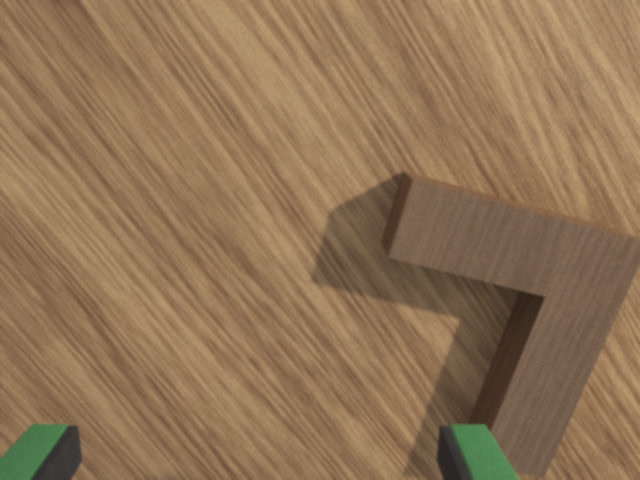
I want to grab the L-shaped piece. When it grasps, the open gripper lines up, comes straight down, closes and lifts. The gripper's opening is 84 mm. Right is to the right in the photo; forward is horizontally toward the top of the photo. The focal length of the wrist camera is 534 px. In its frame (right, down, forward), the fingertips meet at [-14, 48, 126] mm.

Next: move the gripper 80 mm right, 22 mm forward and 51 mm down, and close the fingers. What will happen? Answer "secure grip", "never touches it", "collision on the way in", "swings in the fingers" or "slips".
secure grip
